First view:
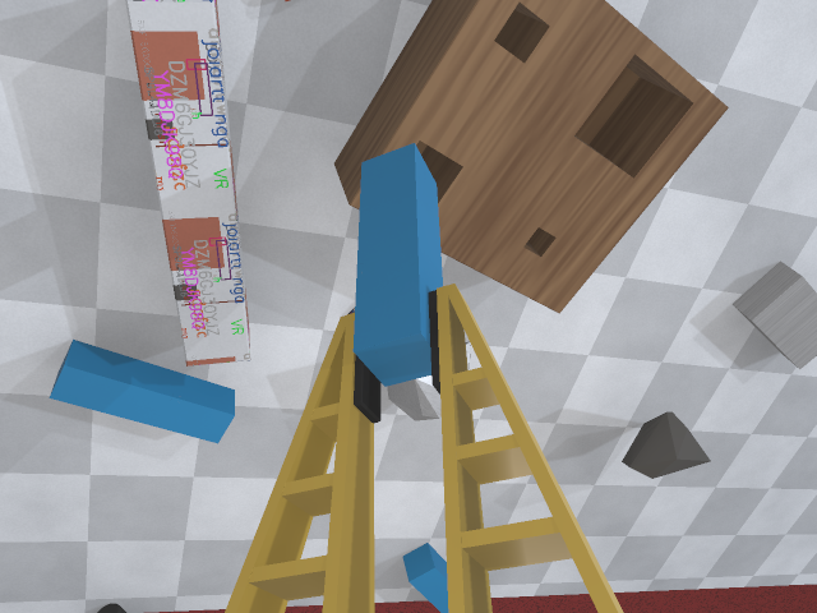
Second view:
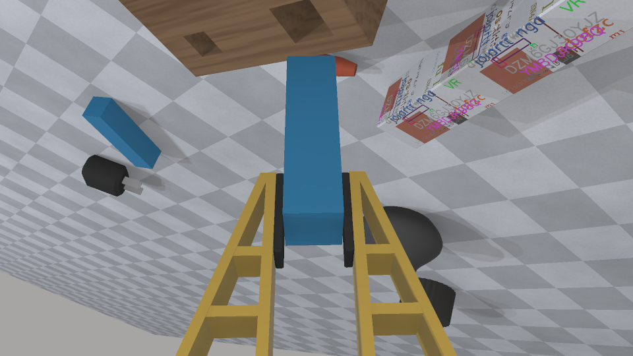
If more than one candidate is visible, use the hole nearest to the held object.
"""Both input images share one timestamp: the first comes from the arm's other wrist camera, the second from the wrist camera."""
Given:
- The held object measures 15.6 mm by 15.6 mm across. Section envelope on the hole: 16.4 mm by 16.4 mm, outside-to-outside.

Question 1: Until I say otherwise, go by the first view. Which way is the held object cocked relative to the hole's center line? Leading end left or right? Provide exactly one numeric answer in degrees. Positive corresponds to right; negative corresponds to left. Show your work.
Leading end at (399, 173)
50 mm back along its center line: (401, 316)
If it were straight, that would be at (449, 258)
The difference has a component of 43.2 px left
At about 4.42 px/mm, that's 43.2 / 4.42 = 9.8 mm
Its back end leans asin(9.8 / 50) = 11° that way, so its leading end points right
Answer: 11
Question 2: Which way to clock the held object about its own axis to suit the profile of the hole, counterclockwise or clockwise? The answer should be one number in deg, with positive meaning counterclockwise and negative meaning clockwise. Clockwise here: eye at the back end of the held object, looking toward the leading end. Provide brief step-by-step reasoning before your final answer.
Across its leading end, its midline runs from (374, 182) to (425, 164)
Matched to the hole, that would run from (383, 191) to (416, 154)
So it's rolled about 30° clockwise
Answer: 30
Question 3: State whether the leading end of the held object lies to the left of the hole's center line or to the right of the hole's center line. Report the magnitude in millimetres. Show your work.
Leading end at (399, 173), hole at (426, 177)
Gap along the axis ≈ 11.8 mm
Pushed straight in, it lands at (391, 158)
Its miss has a component of 35.3 px left
Scale that way ≈ 3.32 px/mm
Offset = 35.3 / 3.32 = 10.6 mm
Answer: left, 10.6 mm
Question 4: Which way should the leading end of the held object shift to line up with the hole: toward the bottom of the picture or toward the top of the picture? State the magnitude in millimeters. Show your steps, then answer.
Leading end at (399, 173), hole at (426, 177)
Gap along the axis ≈ 11.8 mm
Pushed straight in, it lands at (391, 158)
Its miss has a component of 21.3 px toward the top of the picture
Scale that way ≈ 3.24 px/mm
Offset = 21.3 / 3.24 = 6.6 mm
Answer: down, 6.6 mm
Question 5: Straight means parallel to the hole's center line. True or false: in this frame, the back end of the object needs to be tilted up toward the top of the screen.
True
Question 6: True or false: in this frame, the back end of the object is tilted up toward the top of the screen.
False
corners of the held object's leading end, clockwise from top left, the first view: (361, 162), (414, 142), (436, 184), (386, 201)
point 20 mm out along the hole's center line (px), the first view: (444, 203)
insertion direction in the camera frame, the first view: [-0.22, -0.53, 0.82]
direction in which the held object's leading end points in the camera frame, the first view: [-0.02, -0.78, 0.63]
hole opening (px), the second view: (301, 22)
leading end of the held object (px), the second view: (311, 74)
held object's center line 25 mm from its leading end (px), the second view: (312, 128)
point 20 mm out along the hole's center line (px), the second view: (281, 68)
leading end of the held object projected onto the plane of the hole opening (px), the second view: (321, 48)
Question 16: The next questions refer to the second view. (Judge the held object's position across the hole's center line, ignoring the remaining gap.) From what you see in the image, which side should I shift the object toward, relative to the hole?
The left
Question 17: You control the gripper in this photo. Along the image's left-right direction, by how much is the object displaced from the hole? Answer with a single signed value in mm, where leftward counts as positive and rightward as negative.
-9.5 mm
